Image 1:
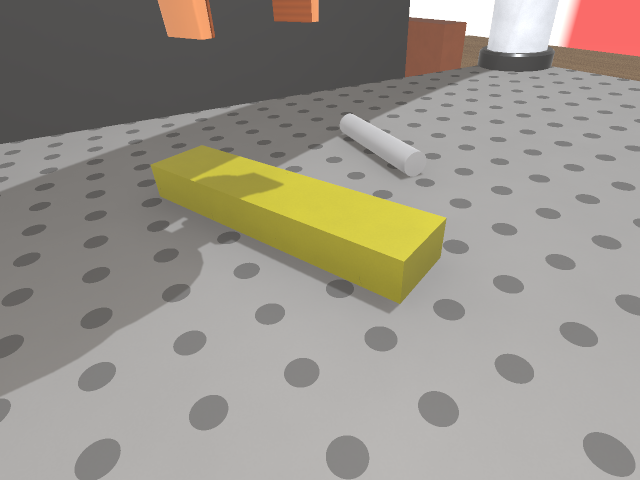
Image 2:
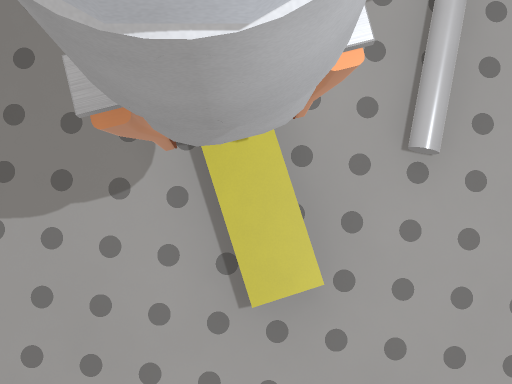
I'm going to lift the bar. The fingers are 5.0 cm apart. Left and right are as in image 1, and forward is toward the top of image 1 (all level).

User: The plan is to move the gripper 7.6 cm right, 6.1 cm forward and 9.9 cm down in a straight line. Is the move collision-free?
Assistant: No
